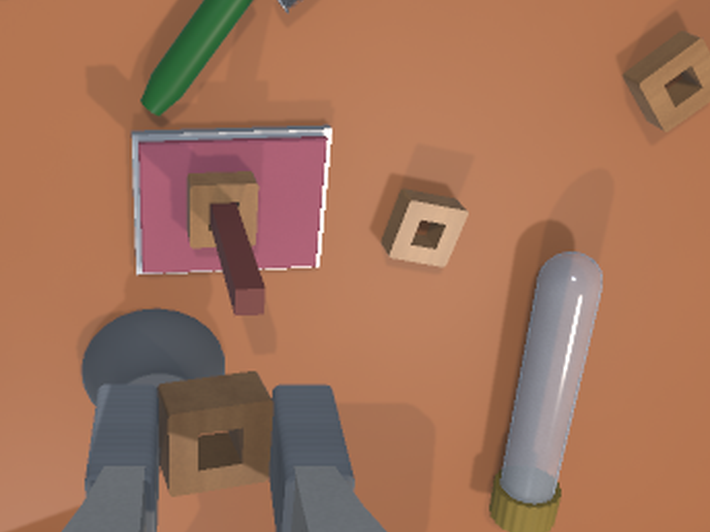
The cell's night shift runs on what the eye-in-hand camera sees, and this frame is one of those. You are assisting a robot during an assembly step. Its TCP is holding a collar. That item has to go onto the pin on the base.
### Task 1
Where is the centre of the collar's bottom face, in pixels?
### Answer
x=207, y=417

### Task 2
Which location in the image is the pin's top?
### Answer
x=249, y=302

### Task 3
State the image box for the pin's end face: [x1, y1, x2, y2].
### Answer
[234, 288, 265, 316]

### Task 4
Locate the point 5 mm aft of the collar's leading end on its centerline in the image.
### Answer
x=214, y=435

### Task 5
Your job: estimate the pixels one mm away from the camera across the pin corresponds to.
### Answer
4.1

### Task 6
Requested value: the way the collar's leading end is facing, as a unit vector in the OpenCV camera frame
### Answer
[-0.23, -0.53, 0.82]

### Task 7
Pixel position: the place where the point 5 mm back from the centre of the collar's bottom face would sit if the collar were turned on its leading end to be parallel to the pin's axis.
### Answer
x=210, y=435

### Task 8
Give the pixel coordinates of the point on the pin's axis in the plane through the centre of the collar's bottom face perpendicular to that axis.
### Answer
x=285, y=418

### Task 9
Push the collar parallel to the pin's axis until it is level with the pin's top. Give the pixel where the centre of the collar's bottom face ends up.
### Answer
x=186, y=300

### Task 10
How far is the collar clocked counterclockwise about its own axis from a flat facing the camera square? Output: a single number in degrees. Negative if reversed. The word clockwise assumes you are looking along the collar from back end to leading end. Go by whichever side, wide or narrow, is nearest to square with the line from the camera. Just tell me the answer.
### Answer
-19

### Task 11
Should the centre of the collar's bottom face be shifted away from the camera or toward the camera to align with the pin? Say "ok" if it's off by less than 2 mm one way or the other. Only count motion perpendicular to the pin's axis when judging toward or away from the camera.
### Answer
away

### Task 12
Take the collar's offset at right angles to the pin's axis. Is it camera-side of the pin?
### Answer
Yes.

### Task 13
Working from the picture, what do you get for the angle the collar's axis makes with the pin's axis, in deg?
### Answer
8 deg
